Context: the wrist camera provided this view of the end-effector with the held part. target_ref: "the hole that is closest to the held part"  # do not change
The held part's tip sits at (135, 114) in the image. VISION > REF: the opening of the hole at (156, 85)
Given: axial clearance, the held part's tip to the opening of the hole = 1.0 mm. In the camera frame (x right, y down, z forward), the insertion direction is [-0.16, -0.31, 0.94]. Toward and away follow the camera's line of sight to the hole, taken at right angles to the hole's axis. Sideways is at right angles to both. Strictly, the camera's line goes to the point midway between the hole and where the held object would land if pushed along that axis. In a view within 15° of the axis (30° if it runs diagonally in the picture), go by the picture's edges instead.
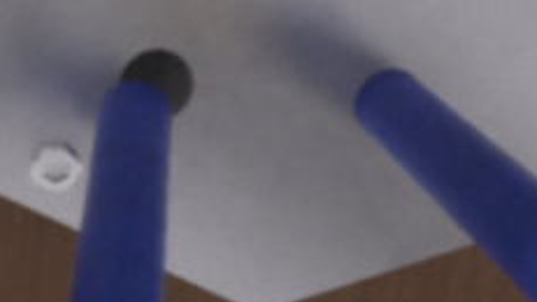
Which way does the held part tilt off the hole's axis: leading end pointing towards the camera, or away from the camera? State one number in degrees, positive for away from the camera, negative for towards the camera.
-5
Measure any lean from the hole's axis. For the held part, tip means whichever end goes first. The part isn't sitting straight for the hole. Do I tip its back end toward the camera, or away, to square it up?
Toward
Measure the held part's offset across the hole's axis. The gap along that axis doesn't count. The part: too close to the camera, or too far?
Too far
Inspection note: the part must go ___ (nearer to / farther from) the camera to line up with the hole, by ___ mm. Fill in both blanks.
Nearer to, 1.3 mm
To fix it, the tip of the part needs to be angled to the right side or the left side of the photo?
It needs to be angled to the left side.
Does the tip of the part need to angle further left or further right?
Further left
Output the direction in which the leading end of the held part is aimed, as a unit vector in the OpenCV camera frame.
[0.02, -0.48, 0.87]
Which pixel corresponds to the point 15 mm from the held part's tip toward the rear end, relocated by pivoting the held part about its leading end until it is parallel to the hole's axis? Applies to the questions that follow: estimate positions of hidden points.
(159, 170)
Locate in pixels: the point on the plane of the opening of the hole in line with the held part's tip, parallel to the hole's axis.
(133, 111)
